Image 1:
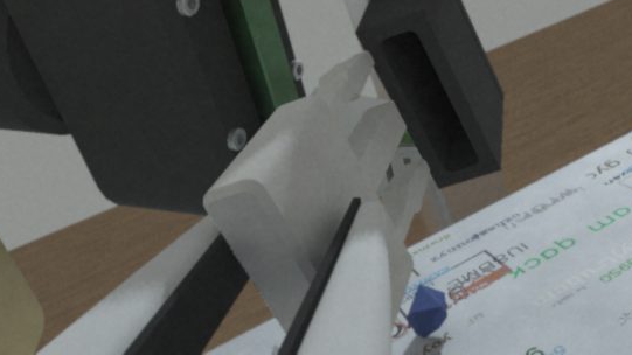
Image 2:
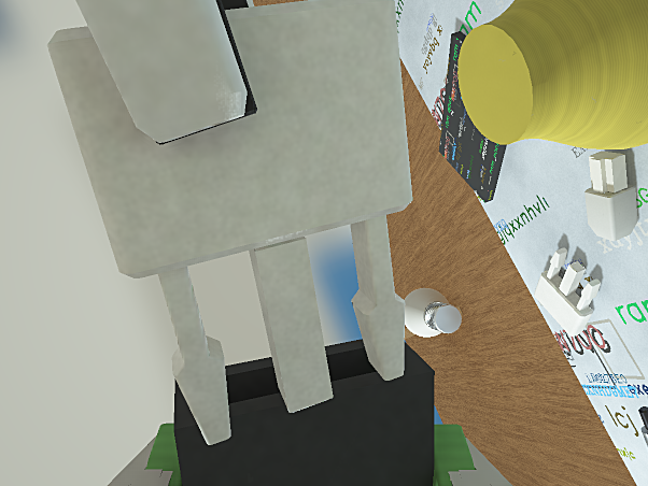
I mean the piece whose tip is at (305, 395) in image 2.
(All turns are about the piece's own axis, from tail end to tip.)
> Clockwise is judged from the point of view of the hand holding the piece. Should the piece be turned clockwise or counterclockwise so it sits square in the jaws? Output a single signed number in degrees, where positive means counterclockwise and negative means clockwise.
-23
